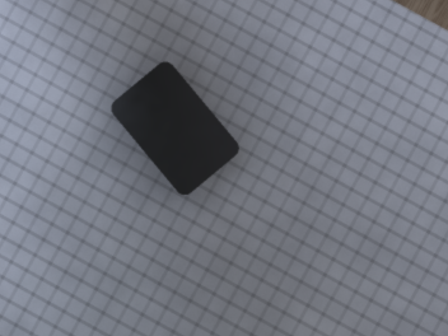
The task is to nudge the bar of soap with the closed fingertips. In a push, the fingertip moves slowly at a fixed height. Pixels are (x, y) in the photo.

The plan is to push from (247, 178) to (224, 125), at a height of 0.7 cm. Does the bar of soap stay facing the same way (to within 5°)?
No.
